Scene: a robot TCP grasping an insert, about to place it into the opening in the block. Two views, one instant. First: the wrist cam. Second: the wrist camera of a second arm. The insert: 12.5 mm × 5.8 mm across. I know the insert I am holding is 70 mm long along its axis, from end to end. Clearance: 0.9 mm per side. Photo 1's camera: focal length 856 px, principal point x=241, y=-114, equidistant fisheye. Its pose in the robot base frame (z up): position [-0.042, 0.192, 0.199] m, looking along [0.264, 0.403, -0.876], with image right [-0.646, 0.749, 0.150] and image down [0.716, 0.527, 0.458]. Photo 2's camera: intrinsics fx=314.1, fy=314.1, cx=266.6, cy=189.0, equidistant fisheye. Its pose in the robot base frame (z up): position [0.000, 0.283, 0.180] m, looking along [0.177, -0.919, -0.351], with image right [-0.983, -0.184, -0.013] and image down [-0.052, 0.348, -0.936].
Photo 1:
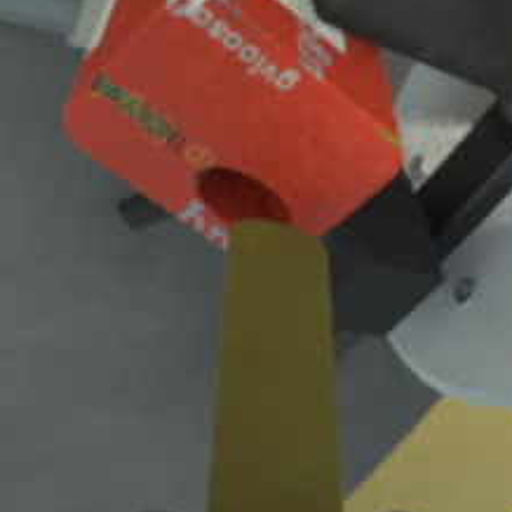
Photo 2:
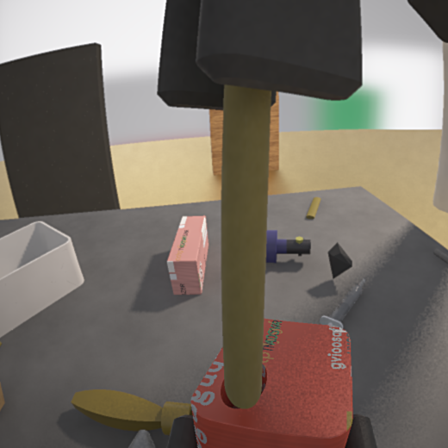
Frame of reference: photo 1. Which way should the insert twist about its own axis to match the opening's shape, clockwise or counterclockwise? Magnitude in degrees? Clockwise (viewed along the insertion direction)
clockwise, 18°

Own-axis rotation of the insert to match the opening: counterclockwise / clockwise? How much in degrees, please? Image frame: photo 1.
clockwise, 18°

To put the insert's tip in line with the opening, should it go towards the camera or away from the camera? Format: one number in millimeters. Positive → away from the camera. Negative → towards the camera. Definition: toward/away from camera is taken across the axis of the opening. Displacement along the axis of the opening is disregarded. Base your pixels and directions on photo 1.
-2.4

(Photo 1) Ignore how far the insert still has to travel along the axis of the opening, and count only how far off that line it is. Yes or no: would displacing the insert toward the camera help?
Yes

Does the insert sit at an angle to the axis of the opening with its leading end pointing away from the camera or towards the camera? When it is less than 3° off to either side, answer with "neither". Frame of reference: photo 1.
neither

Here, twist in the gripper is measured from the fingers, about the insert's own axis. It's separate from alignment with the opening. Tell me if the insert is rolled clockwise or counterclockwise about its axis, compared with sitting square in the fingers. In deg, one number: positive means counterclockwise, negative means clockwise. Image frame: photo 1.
-24
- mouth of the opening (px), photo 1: x=243, y=203
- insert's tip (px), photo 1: x=278, y=242
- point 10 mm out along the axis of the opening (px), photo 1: x=240, y=259
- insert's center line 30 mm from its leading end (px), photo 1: x=277, y=452
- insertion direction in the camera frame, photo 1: [0.04, -0.32, 0.95]
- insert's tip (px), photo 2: x=242, y=381
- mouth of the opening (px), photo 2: x=244, y=382
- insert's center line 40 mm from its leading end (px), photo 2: x=246, y=112
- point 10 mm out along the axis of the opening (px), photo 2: x=244, y=337
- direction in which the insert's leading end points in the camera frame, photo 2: [-0.03, 0.99, 0.12]
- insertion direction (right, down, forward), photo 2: [-0.03, 0.99, 0.12]
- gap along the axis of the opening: 4.4 mm
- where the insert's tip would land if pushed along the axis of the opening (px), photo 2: x=243, y=400
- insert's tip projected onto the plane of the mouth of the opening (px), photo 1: x=278, y=218
